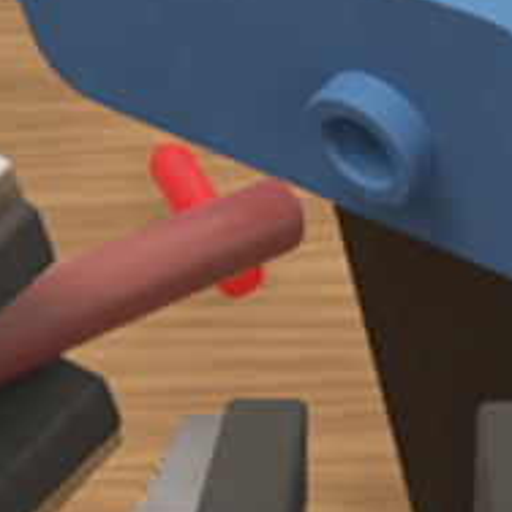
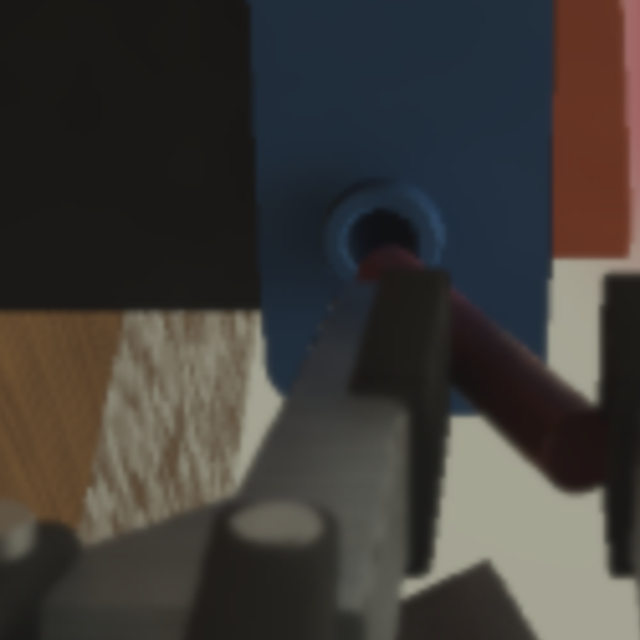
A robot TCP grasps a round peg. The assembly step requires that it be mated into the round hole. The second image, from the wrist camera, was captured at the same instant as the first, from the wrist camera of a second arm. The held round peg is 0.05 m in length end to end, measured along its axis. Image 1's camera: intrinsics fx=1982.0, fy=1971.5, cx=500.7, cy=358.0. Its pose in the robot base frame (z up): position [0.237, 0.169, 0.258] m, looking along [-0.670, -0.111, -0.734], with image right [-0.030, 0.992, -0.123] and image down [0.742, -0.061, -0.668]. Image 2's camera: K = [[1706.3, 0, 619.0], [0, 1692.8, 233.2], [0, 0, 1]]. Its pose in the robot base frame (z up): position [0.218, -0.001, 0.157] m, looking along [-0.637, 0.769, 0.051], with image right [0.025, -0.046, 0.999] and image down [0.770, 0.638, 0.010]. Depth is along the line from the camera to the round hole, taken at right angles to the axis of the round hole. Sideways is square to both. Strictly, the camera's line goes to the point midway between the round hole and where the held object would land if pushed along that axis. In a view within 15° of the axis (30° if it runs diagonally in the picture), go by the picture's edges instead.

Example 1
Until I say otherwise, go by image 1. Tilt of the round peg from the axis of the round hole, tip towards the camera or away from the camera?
Away
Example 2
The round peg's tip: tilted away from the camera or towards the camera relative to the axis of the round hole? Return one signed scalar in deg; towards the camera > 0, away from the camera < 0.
-15
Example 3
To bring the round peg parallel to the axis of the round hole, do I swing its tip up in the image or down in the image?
Up
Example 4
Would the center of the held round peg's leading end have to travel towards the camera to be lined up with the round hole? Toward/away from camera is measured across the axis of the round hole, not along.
No
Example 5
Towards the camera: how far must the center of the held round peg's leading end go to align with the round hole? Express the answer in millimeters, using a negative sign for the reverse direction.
-1
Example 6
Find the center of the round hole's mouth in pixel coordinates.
(357, 152)
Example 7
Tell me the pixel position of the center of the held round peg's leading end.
(279, 214)
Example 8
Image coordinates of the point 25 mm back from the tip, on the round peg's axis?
(56, 310)
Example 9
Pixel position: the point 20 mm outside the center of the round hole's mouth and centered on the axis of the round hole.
(212, 294)
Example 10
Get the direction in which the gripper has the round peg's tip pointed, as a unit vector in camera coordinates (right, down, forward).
[0.61, -0.35, 0.71]
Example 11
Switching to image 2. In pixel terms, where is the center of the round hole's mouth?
(380, 243)
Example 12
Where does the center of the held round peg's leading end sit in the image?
(387, 277)
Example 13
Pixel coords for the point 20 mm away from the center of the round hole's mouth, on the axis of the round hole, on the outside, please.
(361, 306)
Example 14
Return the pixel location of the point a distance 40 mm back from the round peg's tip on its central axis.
(536, 411)
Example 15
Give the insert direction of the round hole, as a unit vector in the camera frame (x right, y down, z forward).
[-0.05, -0.29, 0.96]
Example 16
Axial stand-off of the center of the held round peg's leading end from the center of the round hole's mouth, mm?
11 mm
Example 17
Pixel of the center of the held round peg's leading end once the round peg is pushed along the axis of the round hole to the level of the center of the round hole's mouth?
(395, 245)
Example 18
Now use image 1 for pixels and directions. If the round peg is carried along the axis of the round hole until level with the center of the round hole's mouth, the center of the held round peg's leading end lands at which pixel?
(355, 140)
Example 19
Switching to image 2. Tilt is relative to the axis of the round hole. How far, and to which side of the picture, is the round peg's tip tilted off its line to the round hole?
20° to the left
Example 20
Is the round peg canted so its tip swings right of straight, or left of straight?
Left
